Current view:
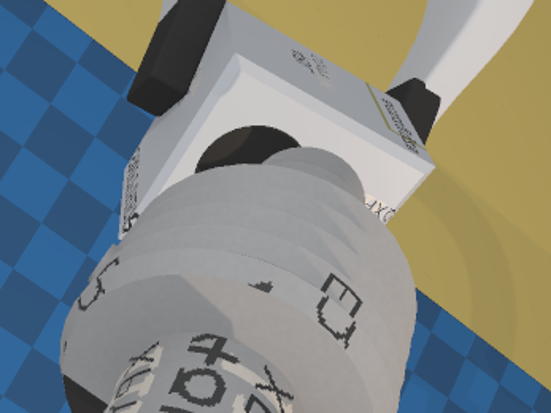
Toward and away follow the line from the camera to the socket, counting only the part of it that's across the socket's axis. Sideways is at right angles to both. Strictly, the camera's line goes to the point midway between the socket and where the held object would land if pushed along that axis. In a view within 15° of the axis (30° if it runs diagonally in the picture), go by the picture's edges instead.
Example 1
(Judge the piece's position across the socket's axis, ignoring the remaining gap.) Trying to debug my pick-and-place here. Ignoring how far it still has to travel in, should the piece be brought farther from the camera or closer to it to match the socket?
Farther
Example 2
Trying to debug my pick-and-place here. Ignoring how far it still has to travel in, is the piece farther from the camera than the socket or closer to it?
Closer
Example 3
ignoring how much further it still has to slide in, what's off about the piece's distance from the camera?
it's too close
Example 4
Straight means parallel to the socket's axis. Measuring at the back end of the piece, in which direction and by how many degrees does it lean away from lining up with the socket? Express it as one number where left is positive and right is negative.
+18°
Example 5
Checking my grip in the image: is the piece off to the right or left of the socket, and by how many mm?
Right, 10.6 mm
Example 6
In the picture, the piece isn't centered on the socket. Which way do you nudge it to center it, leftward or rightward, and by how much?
Leftward, 10.6 mm
